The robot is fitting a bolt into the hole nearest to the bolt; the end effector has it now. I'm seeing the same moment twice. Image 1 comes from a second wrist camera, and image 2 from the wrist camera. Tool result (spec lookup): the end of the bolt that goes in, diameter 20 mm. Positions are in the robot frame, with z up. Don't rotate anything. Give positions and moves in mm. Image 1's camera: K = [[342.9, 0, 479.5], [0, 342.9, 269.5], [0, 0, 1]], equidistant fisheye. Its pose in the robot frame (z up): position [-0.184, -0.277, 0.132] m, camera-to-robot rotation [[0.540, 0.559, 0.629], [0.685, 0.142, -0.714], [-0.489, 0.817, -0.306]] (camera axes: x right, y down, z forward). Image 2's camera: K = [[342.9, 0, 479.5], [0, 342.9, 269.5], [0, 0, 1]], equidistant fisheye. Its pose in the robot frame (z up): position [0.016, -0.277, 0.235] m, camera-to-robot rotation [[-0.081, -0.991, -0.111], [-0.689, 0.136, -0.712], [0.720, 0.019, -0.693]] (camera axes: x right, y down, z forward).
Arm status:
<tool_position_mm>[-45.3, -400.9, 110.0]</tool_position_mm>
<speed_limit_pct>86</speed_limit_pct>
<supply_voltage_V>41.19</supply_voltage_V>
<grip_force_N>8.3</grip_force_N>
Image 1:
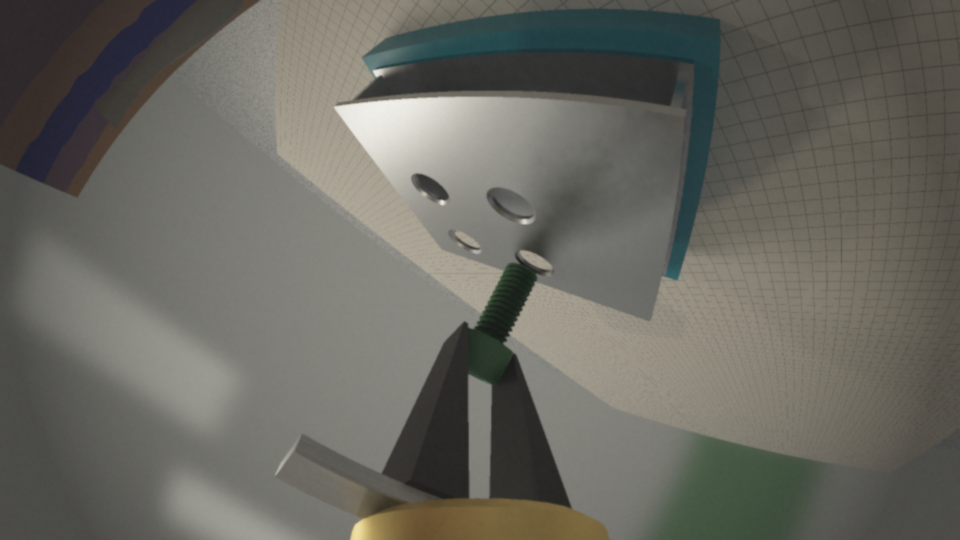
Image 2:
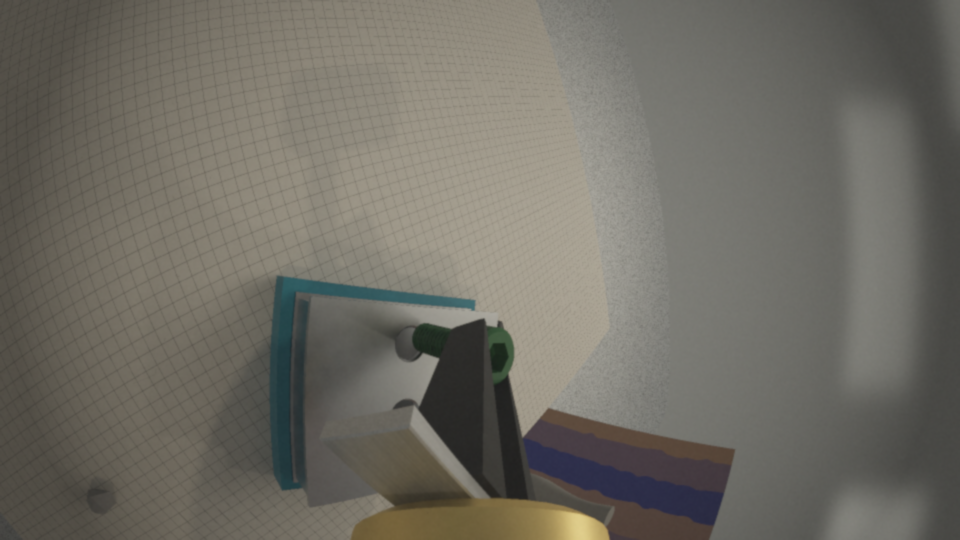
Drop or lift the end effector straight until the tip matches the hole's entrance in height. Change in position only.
[0.0, 0.0, -4.6]
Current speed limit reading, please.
86%
